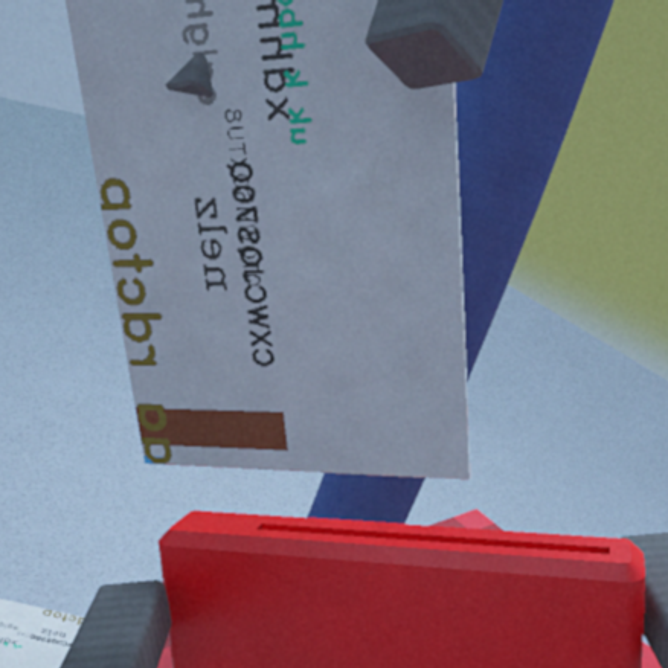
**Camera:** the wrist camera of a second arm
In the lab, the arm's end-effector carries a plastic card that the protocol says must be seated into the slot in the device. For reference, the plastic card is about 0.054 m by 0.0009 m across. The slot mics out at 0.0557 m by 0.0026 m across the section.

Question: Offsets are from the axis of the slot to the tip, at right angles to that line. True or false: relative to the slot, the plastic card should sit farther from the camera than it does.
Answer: False

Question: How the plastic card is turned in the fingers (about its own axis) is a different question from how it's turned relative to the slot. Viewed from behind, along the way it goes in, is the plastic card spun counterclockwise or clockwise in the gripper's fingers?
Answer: counterclockwise

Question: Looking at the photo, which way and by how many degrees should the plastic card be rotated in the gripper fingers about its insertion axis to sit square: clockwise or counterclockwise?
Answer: clockwise, 24.9°

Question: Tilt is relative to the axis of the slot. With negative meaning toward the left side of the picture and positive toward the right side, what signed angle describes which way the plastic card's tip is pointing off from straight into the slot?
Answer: +1.7°

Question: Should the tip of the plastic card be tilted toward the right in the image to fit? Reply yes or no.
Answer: no

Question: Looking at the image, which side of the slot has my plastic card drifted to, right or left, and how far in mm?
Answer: Left, 18.9 mm

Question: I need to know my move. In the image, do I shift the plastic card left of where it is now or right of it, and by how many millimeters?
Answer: Right of it, 18.9 mm

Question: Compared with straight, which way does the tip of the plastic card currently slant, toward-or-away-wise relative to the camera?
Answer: Away from the camera

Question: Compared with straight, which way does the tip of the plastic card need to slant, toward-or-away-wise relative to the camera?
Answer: Toward the camera

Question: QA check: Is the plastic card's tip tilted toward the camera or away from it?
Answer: The tip is tilted 4.2° away from the camera.
